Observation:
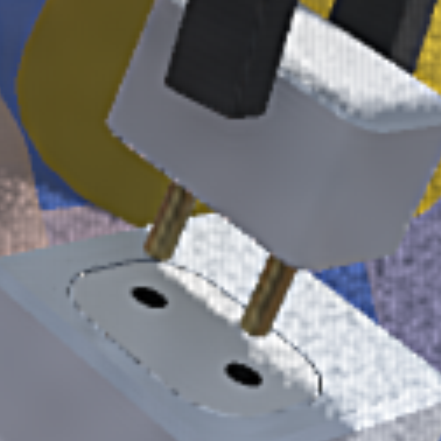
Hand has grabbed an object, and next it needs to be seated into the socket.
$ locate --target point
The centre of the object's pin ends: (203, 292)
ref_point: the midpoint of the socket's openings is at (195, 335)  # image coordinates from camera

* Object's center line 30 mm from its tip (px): (285, 105)
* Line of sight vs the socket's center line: 61°
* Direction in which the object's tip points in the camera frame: [-0.34, 0.86, 0.37]
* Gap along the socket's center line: 0.64 cm
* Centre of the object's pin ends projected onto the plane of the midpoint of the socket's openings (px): (188, 329)
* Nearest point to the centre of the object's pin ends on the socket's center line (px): (211, 298)
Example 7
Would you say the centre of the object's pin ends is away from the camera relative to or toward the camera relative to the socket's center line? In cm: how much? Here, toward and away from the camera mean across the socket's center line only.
Away, 0.07 cm
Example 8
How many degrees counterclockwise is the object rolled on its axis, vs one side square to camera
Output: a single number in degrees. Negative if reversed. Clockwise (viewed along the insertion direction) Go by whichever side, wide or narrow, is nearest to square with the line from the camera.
-31
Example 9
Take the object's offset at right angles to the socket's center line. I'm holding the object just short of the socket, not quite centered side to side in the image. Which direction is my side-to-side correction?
Rightward.
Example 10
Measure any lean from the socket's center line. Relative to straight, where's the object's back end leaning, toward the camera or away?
It's leaning away from the camera.
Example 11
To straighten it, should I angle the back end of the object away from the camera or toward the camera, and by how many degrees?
Toward the camera, 2 degrees
